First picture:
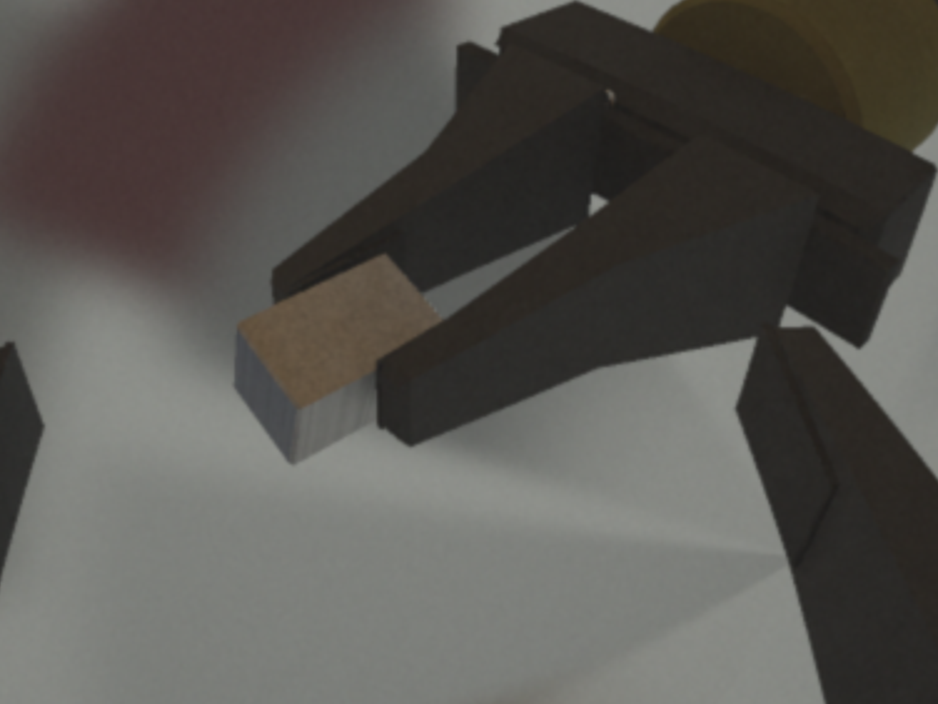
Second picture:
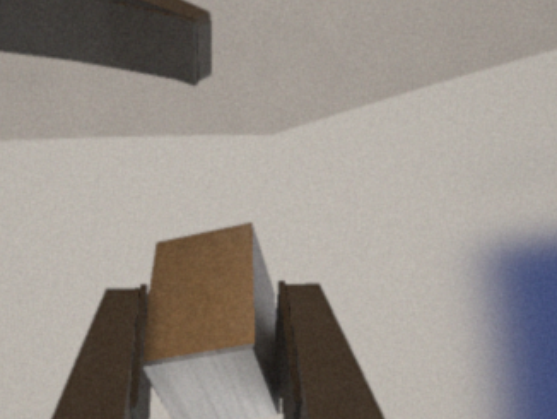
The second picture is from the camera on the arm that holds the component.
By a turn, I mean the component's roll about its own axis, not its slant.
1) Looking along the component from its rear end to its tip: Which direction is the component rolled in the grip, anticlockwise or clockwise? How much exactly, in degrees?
anticlockwise, 15 degrees
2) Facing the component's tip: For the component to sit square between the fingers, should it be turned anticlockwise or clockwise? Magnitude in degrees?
anticlockwise, 15 degrees
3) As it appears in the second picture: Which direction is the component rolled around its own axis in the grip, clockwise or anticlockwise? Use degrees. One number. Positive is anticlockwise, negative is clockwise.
+15
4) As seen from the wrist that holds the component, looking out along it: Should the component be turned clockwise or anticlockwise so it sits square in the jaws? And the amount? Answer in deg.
clockwise, 15 degrees
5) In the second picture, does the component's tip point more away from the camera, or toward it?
away
